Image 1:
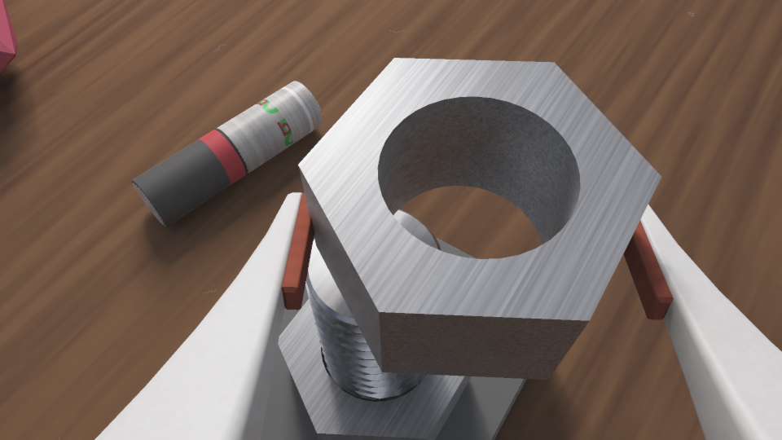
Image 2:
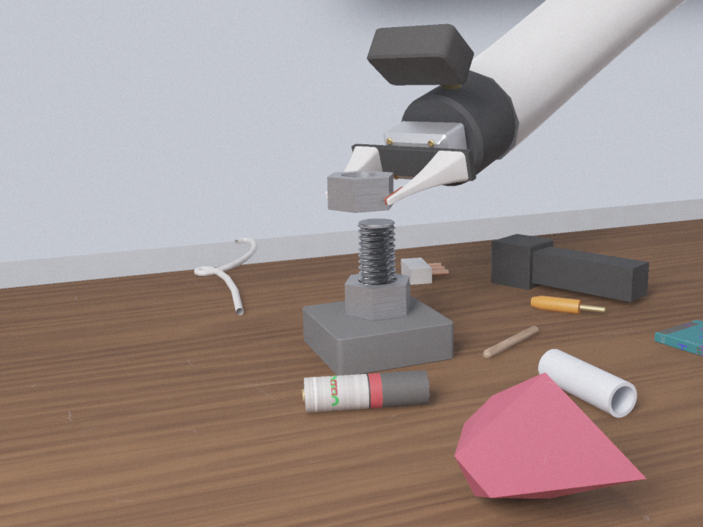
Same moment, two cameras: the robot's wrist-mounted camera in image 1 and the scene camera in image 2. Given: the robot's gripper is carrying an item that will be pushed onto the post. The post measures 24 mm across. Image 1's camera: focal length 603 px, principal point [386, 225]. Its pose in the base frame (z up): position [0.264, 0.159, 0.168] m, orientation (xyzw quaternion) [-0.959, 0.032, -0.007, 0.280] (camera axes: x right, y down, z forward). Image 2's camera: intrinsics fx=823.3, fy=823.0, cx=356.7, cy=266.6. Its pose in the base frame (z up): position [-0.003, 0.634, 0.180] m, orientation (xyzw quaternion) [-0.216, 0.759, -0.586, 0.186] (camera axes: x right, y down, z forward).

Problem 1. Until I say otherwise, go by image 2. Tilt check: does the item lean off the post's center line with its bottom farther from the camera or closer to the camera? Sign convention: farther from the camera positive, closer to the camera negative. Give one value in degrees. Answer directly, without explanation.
-0.4

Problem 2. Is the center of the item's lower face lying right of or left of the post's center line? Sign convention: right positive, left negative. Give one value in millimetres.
-9.3

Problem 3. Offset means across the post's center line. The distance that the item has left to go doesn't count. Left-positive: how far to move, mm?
-9.3 mm

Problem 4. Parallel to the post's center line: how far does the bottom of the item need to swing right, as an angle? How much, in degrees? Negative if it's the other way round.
0.6

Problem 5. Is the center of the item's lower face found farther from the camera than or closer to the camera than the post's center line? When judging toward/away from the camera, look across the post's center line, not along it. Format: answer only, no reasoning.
farther
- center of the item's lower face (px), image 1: [462, 252]
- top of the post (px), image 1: [373, 260]
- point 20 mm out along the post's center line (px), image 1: [370, 188]
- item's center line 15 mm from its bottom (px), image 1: [473, 195]
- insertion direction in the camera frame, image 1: [0.01, 0.54, 0.84]
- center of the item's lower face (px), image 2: [361, 206]
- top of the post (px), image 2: [376, 221]
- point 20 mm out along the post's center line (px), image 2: [375, 189]
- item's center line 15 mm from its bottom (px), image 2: [360, 183]
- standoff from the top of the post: 7.7 mm
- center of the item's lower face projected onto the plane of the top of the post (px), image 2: [361, 218]
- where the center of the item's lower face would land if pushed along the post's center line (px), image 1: [457, 275]
